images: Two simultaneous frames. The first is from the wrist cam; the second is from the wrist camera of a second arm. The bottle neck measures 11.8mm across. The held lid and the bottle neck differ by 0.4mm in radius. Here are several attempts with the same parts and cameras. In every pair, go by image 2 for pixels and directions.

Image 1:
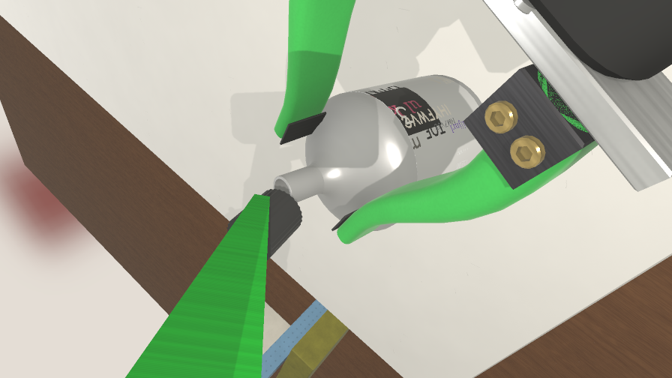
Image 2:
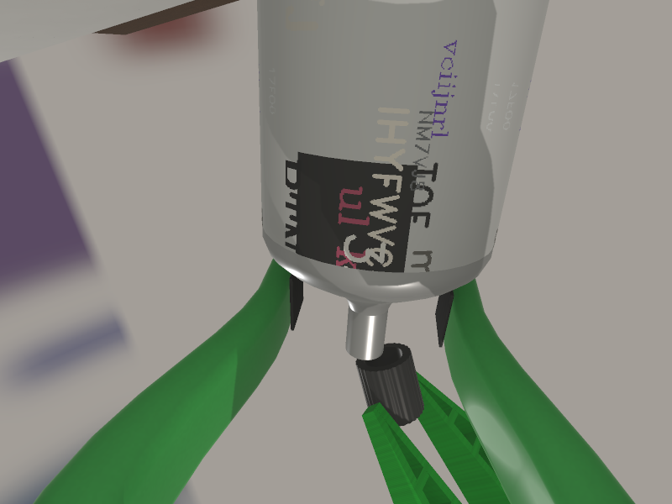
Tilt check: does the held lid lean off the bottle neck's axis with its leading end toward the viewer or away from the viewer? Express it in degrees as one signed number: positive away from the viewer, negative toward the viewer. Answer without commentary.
9
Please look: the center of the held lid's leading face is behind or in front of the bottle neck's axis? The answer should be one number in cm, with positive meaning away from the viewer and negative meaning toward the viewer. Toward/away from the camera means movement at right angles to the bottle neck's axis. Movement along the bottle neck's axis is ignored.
0.19
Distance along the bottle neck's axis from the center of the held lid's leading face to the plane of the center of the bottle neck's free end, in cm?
0.34 cm

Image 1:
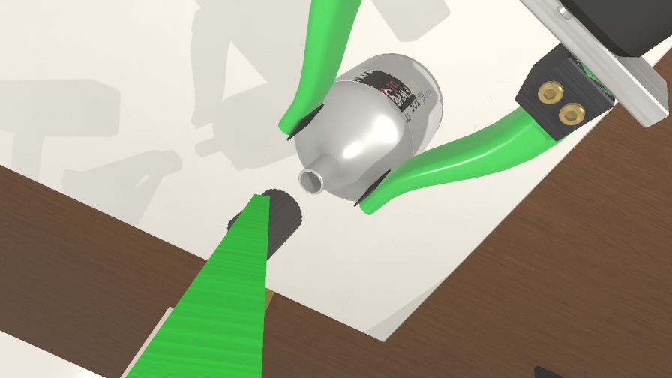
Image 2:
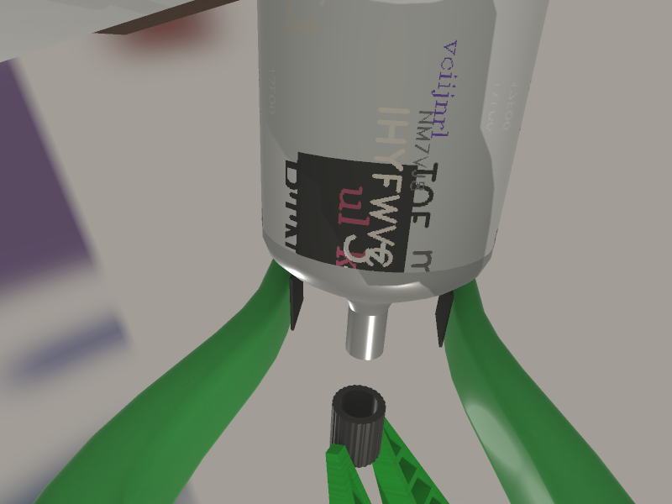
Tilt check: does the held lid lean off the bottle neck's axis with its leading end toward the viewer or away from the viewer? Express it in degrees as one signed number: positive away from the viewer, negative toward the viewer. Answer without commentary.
0
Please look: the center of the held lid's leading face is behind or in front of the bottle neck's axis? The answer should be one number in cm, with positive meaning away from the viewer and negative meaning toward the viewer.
0.00
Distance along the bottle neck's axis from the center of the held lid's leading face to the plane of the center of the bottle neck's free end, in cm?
2.23 cm

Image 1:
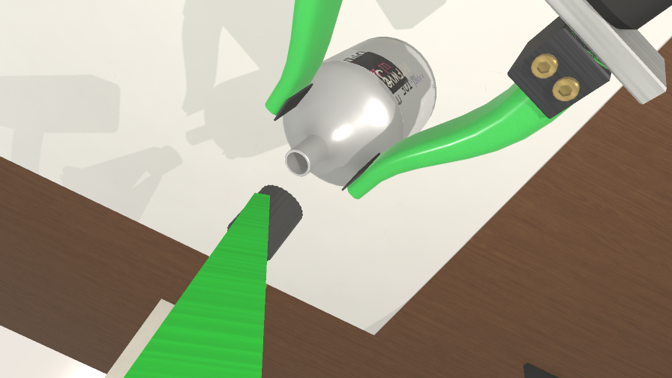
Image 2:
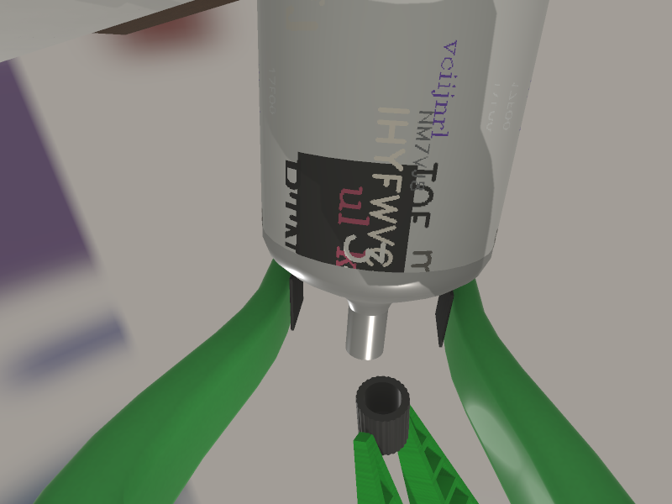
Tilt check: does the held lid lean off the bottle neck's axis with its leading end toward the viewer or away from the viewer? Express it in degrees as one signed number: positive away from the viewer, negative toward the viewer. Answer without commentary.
-12
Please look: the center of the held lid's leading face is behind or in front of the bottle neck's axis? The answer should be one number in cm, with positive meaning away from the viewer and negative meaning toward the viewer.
0.18
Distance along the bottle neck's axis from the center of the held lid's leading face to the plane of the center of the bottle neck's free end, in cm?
2.00 cm
